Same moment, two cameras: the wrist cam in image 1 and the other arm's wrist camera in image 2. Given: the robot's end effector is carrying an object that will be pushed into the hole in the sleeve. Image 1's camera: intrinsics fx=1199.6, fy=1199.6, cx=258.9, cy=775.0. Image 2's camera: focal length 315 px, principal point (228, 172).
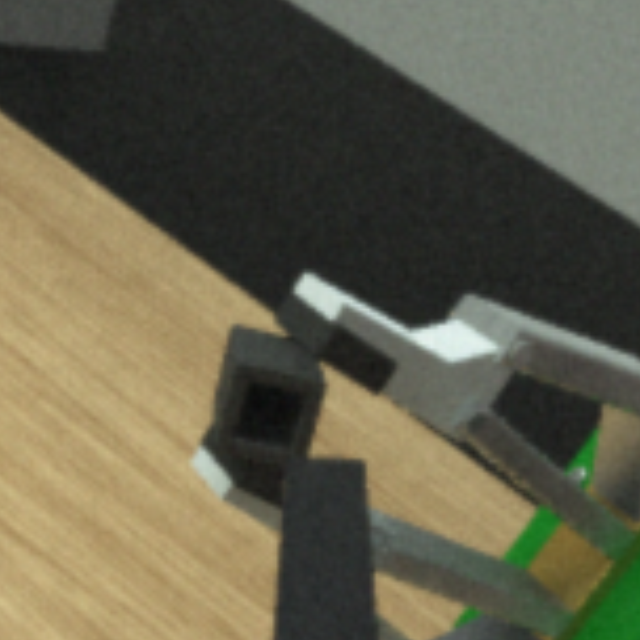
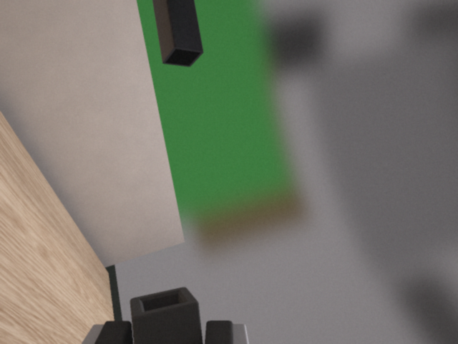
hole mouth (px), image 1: (270, 417)
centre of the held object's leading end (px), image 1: (323, 496)
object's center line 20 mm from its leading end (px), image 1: (324, 566)
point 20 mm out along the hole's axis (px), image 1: (278, 457)
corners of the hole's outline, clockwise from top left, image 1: (249, 382), (306, 395), (291, 451), (235, 438)
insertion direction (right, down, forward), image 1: [-0.05, -0.57, 0.82]
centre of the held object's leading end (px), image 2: (182, 57)
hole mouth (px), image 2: (162, 300)
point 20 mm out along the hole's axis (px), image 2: (155, 228)
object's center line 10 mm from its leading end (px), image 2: (177, 28)
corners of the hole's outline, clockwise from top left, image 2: (141, 298), (177, 290), (184, 301), (144, 310)
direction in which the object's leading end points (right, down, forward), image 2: [0.18, 0.98, -0.13]
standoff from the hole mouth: 70 mm
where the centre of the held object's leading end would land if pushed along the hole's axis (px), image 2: (208, 288)
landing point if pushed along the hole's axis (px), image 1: (284, 340)
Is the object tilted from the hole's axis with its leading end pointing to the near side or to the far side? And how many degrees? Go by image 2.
5° to the near side
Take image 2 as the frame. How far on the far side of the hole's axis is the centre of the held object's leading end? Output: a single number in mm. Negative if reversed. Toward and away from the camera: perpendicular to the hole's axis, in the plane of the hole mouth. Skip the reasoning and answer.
3
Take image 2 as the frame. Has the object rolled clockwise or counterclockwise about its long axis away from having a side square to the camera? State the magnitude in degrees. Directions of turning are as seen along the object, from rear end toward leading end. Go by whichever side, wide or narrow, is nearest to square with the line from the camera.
30° counterclockwise
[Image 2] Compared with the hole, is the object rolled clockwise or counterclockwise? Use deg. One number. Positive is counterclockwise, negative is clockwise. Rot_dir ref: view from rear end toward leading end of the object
14
